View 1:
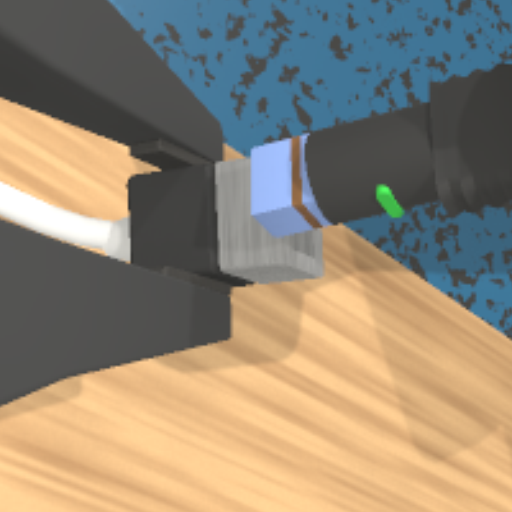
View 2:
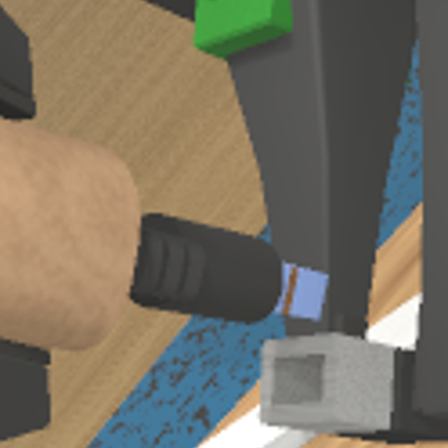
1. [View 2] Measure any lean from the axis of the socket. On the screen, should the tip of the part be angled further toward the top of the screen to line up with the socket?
No

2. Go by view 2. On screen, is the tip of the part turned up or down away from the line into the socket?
up

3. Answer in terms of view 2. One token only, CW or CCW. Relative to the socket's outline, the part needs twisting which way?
CCW

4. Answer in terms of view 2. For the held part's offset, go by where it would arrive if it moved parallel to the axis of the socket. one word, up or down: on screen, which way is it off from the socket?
up

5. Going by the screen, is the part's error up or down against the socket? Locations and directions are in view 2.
The error is up on the screen.

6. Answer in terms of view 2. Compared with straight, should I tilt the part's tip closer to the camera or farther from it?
Closer to the camera.
